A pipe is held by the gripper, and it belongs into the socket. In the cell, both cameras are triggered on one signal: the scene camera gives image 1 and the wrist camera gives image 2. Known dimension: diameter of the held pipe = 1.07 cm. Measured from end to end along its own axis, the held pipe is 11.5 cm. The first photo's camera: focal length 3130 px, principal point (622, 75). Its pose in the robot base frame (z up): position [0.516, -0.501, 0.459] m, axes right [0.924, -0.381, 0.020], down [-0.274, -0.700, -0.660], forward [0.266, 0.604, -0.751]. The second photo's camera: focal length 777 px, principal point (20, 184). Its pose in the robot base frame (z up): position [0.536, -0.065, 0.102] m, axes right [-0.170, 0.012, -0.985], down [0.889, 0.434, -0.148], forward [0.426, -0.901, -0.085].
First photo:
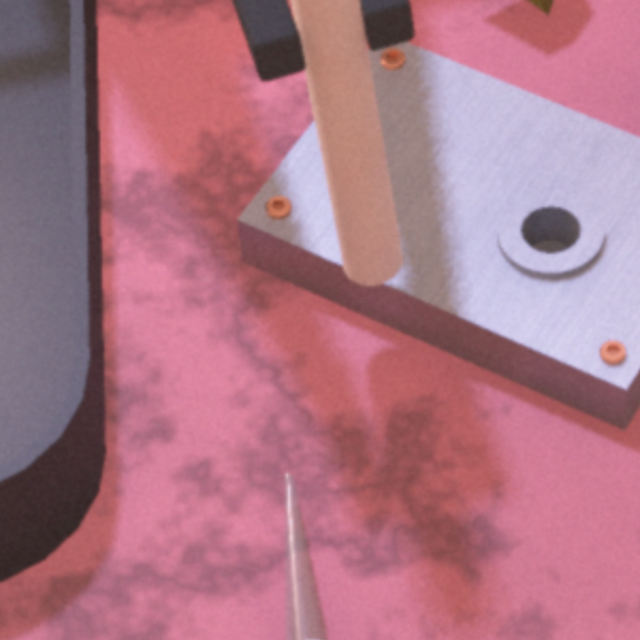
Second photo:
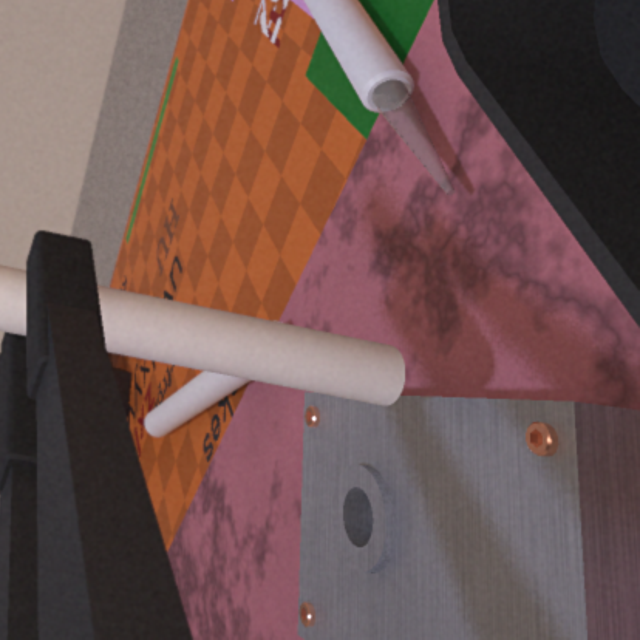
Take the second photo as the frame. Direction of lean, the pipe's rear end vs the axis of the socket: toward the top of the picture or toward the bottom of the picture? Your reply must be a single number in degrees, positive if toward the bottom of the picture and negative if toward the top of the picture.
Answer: -3.1
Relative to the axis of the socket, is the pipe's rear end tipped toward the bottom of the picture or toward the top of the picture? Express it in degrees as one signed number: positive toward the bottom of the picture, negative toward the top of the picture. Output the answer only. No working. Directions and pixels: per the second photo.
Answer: -3.1
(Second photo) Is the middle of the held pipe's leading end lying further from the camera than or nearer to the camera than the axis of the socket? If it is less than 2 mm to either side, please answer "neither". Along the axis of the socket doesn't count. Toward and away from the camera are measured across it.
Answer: Nearer
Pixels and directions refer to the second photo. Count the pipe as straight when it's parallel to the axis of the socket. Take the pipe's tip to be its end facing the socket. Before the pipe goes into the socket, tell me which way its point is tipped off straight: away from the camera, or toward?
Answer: Away
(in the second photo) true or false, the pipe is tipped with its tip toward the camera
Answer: false
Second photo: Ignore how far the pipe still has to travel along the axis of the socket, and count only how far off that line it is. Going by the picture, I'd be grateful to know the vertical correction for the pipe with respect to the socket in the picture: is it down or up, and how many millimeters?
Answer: Down, 26 mm
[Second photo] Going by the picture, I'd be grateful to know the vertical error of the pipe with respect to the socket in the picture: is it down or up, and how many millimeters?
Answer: Up, 26 mm
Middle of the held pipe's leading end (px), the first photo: (372, 261)
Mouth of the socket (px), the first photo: (551, 229)
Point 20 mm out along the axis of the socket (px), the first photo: (551, 159)
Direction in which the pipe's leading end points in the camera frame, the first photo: [0.05, 0.64, 0.77]
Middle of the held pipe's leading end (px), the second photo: (386, 375)
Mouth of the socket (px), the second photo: (357, 516)
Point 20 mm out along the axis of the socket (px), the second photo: (259, 505)
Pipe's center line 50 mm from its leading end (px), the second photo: (116, 321)
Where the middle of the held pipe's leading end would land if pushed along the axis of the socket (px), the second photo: (424, 380)
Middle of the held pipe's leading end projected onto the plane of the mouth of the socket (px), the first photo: (374, 286)
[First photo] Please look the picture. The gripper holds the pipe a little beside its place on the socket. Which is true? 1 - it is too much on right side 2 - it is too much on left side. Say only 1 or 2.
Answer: 2
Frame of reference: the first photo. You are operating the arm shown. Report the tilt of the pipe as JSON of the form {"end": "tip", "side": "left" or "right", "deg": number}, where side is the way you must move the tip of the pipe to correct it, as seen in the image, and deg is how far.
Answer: {"end": "tip", "side": "left", "deg": 3.9}
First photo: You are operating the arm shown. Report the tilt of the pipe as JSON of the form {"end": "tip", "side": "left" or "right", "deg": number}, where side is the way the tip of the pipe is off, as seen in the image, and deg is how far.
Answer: {"end": "tip", "side": "right", "deg": 3.9}
